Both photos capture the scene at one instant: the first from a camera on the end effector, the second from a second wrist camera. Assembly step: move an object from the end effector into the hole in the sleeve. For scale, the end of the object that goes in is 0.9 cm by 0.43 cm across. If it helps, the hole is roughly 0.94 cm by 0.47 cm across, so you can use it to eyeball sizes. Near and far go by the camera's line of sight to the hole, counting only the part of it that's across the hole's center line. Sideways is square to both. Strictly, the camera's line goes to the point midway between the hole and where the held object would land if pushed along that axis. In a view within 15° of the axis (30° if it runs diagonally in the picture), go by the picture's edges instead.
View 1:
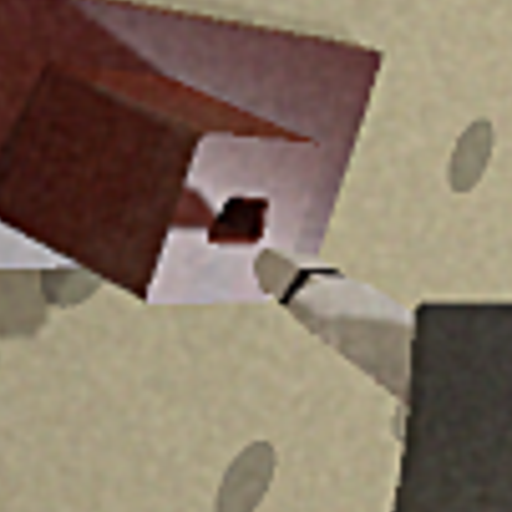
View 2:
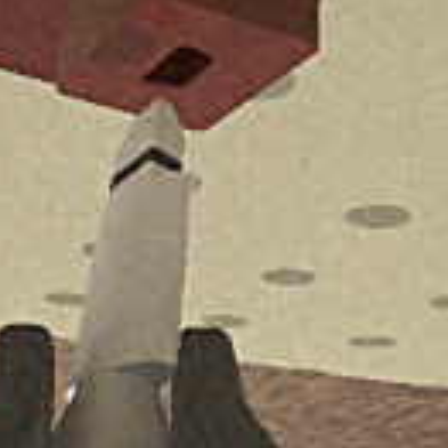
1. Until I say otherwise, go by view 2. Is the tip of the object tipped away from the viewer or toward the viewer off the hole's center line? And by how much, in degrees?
6° away
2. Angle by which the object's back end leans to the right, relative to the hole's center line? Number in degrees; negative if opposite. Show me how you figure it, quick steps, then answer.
Tip at x=157, y=110
30 mm back along its center line: x=117, y=388
If it were straight, that would be at x=138, y=397
The difference has a component of 20.3 px to the left
At about 10.55 px/mm, that's 20.3 / 10.55 = 1.9 mm
Its back end leans asin(1.9 / 30) = 4° that way, so its tip points to the right
Answer: -4
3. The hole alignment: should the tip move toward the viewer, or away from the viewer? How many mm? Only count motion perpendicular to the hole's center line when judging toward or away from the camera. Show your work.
View 2: tip at x=157, y=110, hole at x=180, y=71
View 1: tip at x=268, y=256, hole at x=240, y=220
Let g be the gap along the axis, d the offset away from view 2's camera, and s the offset to the right in view 2
s ≈ -2.1 mm
In view 2 it looks 4.0 mm out along the axis: 0.89 g + 0.47 d = 4.0
In view 1 it looks 2.1 mm across the axis (down is positive): -0.66 d - 0.75 s = 2.1
Solving: g = 4.9 mm, d = -0.8 mm
Answer: 0.8 mm away
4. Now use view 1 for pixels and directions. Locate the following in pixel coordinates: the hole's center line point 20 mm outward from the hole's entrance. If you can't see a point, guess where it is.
x=381, y=289
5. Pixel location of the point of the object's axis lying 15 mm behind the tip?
x=365, y=323
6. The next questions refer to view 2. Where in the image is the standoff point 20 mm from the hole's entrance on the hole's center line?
x=169, y=254
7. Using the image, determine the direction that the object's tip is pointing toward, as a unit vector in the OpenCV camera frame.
[0.14, -0.94, 0.32]
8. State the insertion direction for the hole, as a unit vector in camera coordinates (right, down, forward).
[0.08, -0.97, 0.23]
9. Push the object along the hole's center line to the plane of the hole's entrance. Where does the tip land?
x=160, y=66
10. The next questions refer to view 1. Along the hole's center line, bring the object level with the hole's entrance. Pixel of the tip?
x=235, y=240
